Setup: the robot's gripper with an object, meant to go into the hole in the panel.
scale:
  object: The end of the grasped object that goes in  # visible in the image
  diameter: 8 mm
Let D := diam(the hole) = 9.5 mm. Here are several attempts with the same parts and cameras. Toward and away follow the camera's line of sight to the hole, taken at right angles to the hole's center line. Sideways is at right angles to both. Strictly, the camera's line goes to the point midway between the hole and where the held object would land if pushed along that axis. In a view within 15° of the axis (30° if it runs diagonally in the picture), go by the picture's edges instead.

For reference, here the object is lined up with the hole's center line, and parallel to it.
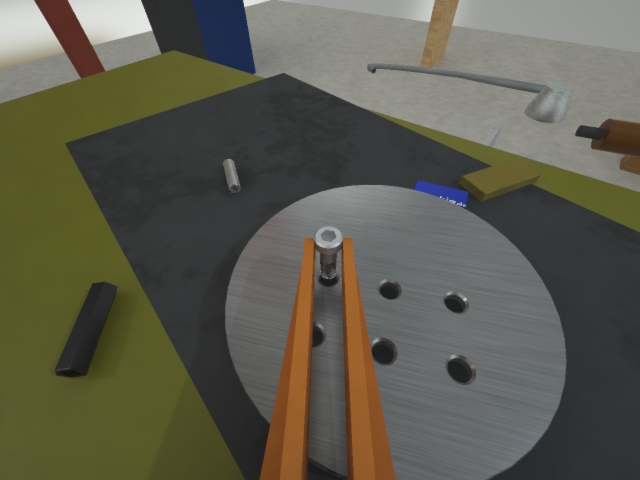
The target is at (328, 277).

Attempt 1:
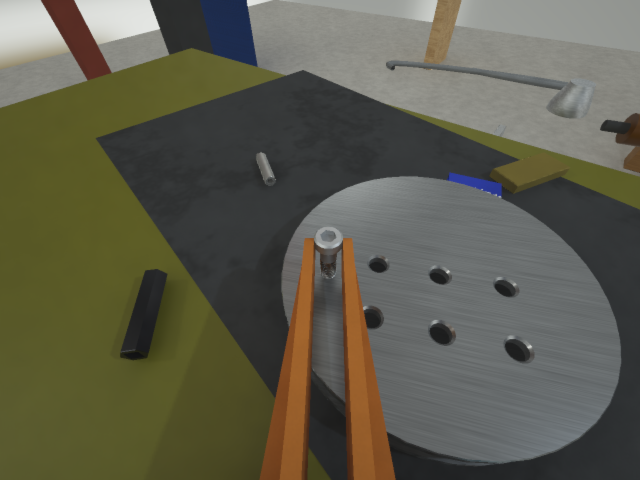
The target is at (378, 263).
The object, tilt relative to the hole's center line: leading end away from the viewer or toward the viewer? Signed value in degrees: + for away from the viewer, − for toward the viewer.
+1
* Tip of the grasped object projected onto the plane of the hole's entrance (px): (328, 276)

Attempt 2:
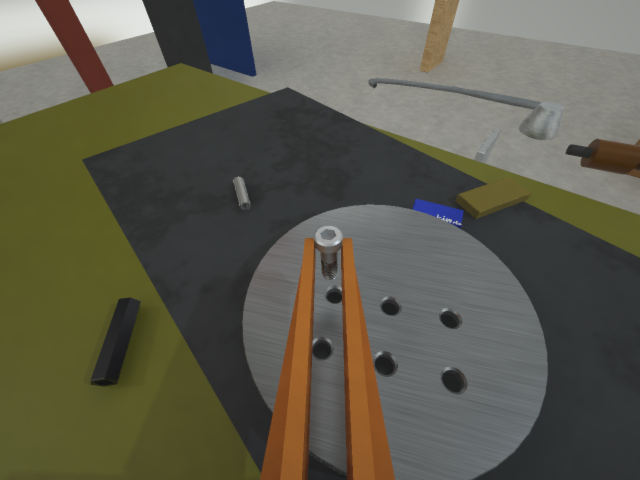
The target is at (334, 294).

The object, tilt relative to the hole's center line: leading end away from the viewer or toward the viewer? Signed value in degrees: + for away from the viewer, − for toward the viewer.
-3
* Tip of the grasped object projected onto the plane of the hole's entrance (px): (329, 297)

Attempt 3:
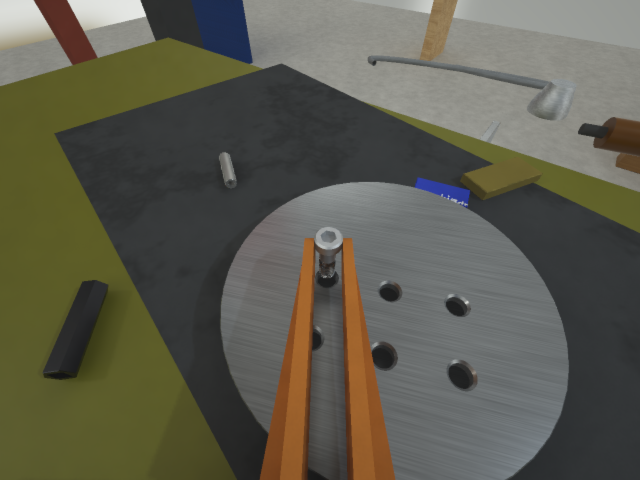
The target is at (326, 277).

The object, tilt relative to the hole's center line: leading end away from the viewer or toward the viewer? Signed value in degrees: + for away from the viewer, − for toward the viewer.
+1
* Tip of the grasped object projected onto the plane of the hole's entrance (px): (326, 272)

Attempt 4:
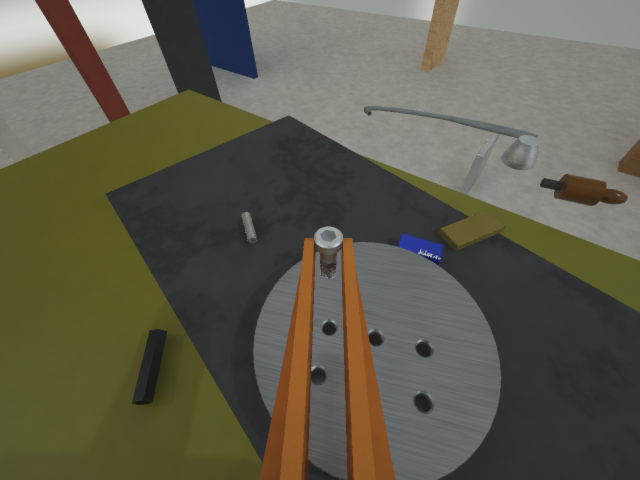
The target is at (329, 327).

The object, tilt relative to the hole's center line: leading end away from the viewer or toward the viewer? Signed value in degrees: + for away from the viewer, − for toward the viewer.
-1
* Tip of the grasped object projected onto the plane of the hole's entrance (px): (329, 327)

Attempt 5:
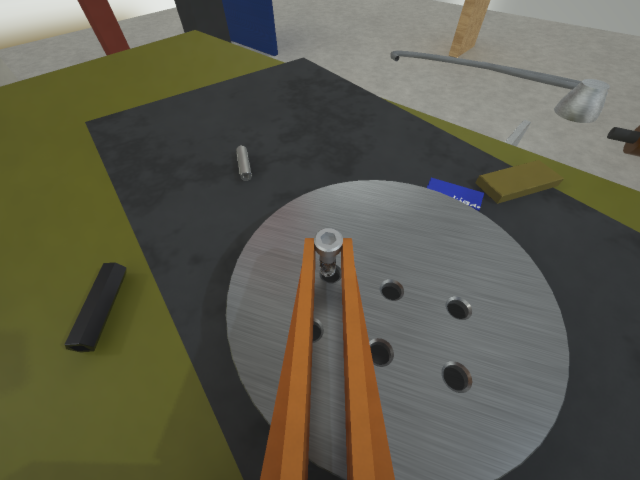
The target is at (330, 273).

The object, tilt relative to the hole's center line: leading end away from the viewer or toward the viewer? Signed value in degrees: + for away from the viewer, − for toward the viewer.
+4
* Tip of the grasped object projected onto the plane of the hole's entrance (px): (327, 271)

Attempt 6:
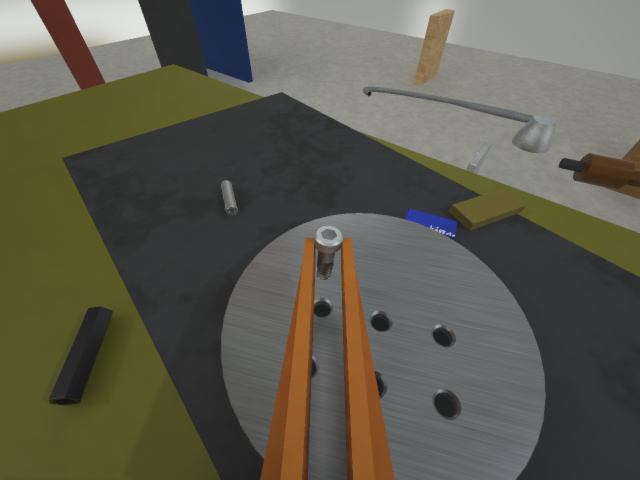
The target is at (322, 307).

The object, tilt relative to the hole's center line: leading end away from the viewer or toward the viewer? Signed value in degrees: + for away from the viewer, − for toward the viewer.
-2
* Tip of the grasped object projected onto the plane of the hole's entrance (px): (322, 294)

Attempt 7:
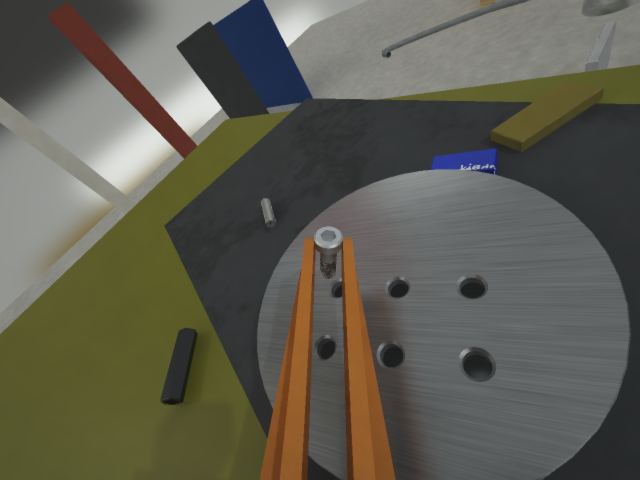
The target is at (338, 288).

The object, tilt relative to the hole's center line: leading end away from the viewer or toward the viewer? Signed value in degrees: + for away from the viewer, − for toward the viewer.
+15
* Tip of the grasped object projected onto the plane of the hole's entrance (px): (338, 285)
